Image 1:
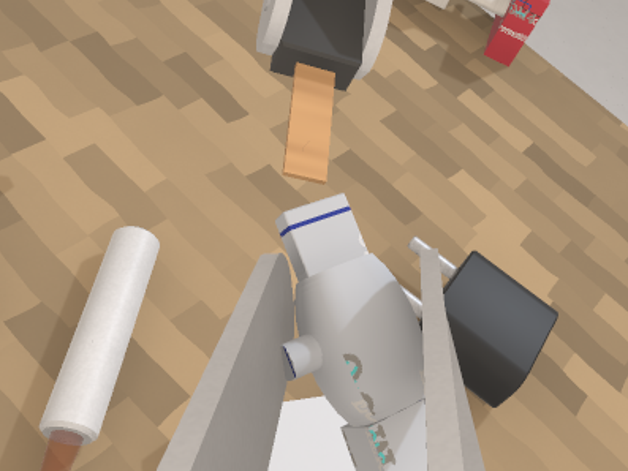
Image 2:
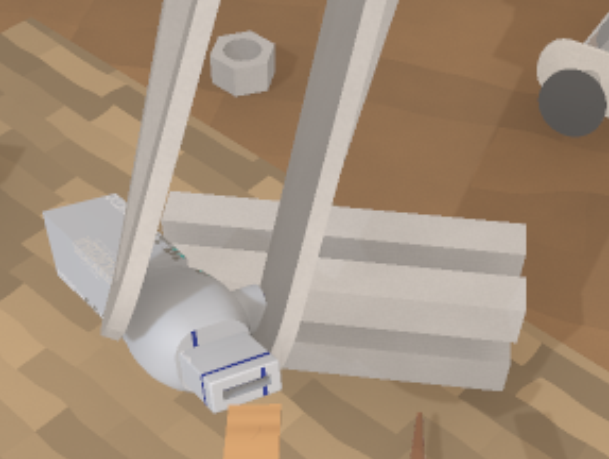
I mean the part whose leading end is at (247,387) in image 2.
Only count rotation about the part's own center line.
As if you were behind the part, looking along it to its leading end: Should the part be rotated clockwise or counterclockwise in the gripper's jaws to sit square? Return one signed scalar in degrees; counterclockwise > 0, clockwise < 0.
29
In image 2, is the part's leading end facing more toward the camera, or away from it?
toward
